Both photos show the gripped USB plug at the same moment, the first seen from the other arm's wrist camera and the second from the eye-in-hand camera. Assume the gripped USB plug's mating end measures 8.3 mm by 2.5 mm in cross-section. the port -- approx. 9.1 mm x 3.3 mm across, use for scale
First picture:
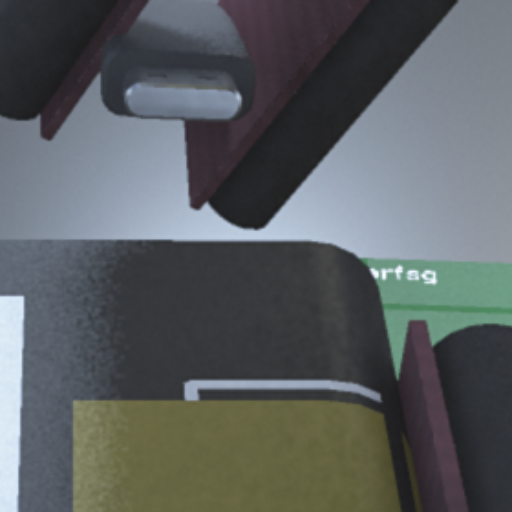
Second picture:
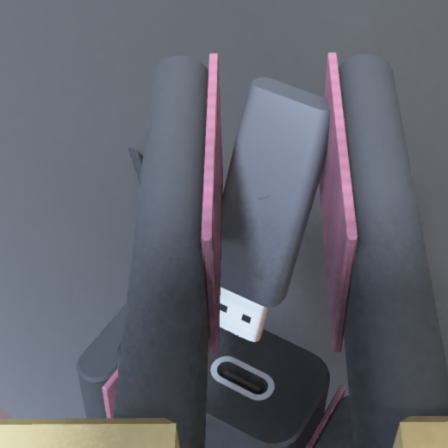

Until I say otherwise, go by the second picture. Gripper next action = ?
Tilt the gripped USB plug's tail end 10° left and 19° to the near side, pivoting on its leading end. Twist it 2° clockwise, as seen from its tail end. Move the gripped USB plug 2 mm right and 5 mm to the far side. Then slide it straight in.
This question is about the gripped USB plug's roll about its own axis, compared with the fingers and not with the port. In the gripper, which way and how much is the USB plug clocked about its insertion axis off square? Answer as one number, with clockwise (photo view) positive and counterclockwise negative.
25°
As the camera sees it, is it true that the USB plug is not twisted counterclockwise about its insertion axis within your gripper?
Yes
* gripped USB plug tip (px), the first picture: (183, 103)
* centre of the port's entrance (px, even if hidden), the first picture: (176, 346)
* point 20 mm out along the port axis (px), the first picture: (165, 170)
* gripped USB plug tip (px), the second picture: (233, 328)
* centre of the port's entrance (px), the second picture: (242, 377)
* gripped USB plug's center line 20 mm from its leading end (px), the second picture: (266, 204)
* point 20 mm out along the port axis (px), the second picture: (246, 300)
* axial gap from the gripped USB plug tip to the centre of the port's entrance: 20 mm
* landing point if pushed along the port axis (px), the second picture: (230, 406)
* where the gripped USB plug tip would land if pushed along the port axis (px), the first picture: (197, 279)
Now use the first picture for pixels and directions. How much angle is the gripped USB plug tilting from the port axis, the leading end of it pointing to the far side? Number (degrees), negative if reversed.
-21
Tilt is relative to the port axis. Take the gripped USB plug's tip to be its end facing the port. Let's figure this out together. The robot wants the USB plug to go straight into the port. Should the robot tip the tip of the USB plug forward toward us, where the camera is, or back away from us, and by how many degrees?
Back away from us, 21 degrees.
